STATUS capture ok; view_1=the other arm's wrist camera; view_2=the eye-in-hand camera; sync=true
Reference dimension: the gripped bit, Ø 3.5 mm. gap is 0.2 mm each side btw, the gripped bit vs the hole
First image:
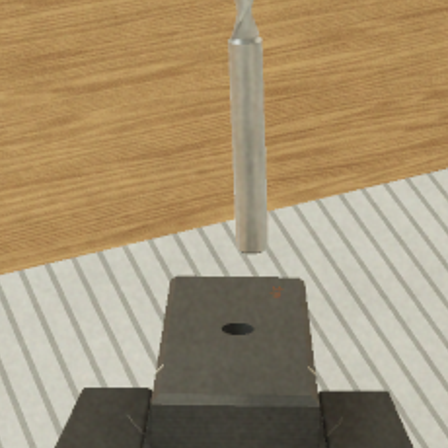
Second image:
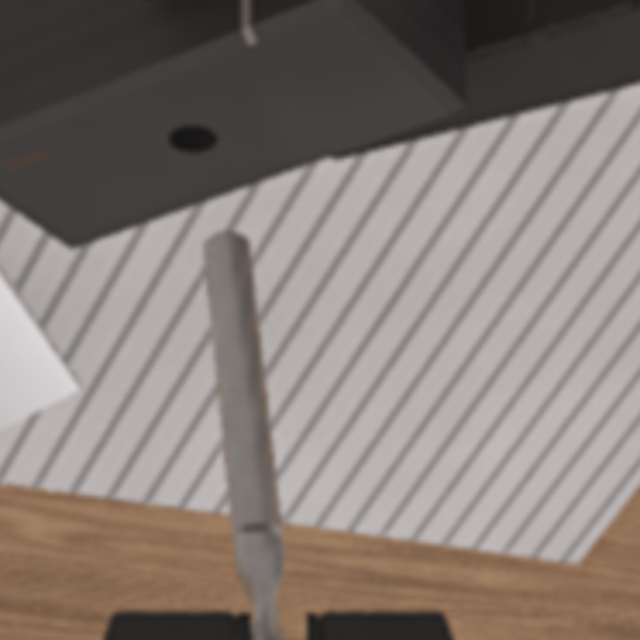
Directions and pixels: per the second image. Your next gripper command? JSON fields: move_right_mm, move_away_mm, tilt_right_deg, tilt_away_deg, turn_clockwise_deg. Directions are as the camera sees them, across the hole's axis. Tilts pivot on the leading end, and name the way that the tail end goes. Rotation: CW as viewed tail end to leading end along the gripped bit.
{"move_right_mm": -2.6, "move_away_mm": 3.7, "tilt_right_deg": -6, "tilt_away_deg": 1, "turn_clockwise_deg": 0}
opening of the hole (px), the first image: (237,328)
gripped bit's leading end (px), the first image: (252,249)
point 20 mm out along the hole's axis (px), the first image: (239,160)
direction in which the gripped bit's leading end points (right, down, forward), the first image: [0.04, 0.90, 0.44]
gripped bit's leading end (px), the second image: (226,241)
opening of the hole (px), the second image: (192,139)
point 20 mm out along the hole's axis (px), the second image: (188,372)
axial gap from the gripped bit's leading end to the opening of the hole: 11.2 mm
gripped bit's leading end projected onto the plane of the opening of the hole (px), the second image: (227,112)
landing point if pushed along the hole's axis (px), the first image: (250,343)
